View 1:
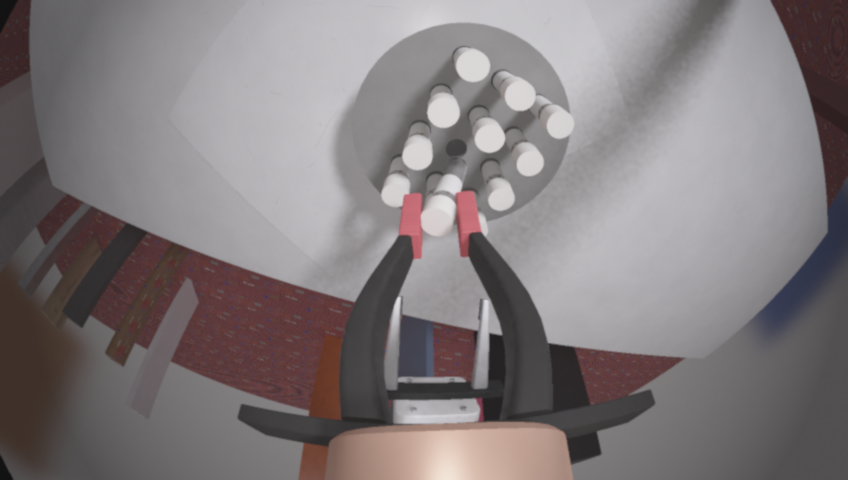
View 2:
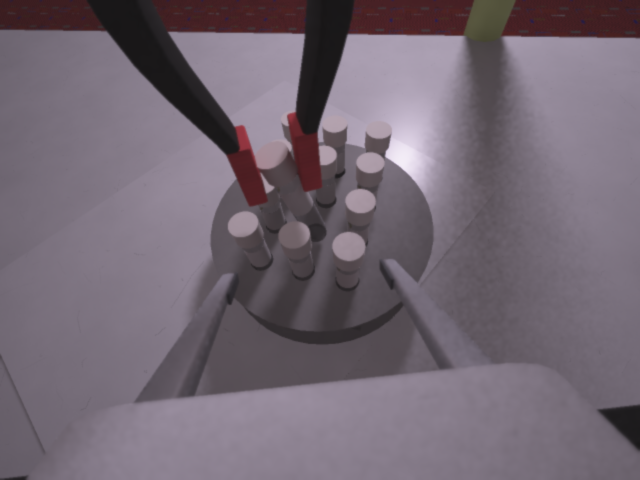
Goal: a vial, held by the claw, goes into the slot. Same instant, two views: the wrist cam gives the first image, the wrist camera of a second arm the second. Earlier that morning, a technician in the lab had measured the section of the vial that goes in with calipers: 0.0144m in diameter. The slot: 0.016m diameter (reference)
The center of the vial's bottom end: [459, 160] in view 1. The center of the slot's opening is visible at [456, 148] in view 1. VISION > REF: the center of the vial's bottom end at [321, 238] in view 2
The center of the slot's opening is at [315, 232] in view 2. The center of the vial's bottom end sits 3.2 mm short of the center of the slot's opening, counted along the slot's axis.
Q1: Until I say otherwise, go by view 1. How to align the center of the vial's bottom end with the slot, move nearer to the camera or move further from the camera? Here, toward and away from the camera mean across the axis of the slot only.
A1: nearer

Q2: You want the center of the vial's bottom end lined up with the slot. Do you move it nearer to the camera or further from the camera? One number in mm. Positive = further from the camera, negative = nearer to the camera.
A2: -8.2

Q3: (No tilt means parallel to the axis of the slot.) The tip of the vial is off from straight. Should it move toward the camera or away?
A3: toward

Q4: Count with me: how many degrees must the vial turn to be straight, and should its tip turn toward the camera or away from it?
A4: 5.1 degrees, toward the camera.

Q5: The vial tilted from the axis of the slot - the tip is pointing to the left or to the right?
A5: right

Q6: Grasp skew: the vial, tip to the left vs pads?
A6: no

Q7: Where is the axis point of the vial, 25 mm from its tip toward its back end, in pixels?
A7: [454, 173]

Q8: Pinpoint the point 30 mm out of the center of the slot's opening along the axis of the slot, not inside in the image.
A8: [459, 166]

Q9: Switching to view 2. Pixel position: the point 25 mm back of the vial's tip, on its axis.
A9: [310, 220]

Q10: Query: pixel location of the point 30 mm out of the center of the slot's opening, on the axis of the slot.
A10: [312, 208]

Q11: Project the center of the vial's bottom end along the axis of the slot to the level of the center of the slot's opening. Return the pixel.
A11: [321, 240]

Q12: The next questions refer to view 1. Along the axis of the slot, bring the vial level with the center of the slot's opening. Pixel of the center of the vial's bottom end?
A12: [459, 158]

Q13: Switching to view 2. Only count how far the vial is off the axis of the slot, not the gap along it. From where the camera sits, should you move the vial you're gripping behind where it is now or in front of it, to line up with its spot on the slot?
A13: Behind

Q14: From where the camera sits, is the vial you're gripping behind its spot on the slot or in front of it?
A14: In front
